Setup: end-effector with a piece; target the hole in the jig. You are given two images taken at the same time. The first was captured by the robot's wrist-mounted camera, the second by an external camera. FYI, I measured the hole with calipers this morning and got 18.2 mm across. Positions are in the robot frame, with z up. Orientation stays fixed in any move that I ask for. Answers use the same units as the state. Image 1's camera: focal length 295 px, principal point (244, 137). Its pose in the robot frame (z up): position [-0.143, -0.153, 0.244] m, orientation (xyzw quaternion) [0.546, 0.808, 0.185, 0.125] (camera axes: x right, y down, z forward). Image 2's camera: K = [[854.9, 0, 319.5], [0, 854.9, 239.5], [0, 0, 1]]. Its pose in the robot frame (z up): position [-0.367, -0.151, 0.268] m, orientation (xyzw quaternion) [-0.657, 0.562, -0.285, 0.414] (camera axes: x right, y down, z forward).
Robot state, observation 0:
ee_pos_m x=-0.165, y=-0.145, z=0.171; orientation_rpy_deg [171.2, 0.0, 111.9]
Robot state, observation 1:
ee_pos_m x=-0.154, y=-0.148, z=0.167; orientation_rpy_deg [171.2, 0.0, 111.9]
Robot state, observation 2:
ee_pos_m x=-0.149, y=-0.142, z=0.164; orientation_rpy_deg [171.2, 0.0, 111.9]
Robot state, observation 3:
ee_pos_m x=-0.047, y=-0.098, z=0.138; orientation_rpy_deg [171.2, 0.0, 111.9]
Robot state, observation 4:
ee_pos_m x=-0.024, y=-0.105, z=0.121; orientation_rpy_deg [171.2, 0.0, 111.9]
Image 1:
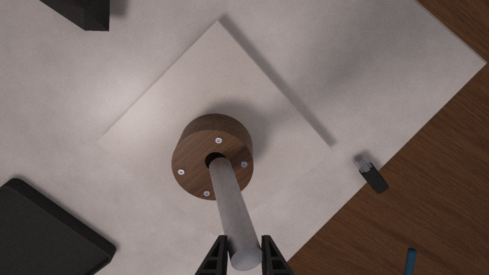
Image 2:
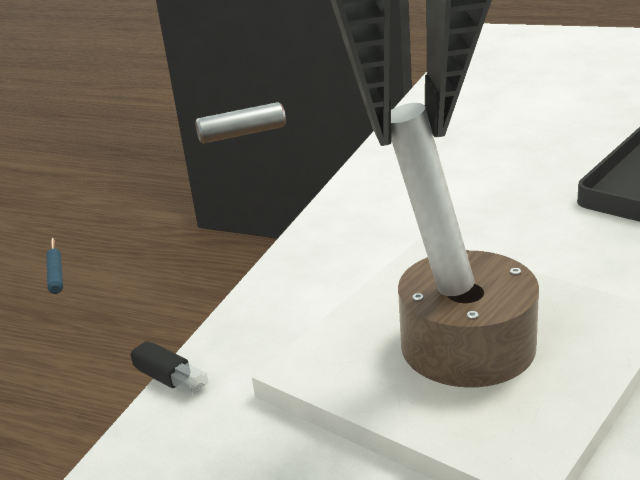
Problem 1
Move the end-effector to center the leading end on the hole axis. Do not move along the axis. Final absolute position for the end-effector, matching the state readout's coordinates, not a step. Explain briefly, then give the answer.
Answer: Now at x=-0.024, y=-0.105, z=0.121
Move by x=-0.001, y=-0.004, z=0.000
x: -0.024 - 0.001 = -0.025
y: -0.105 - 0.004 = -0.109
z: 0.121 + 0.000 = 0.121
=> x=-0.025, y=-0.109, z=0.121
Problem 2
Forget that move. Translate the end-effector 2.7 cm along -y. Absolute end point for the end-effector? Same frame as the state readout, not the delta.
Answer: x=-0.024, y=-0.132, z=0.121
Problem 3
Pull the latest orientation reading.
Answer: [171.2, 0.0, 111.9]
